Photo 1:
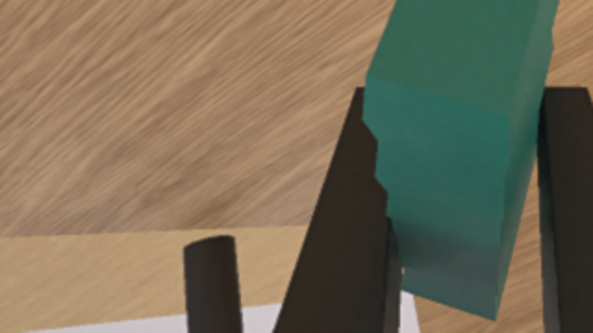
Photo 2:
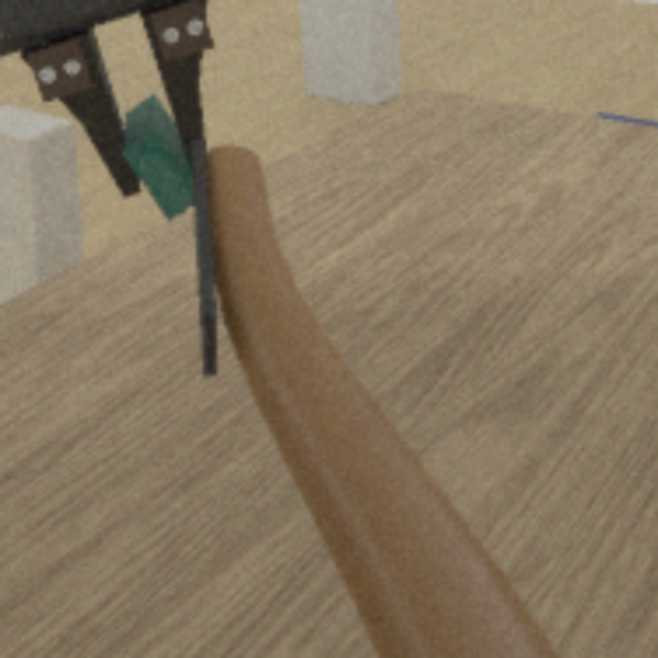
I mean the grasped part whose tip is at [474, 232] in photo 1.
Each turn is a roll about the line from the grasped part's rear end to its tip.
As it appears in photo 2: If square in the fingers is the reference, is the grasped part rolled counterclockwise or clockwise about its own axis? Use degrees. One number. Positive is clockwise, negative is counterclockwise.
-16
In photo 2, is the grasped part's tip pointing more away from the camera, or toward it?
Toward
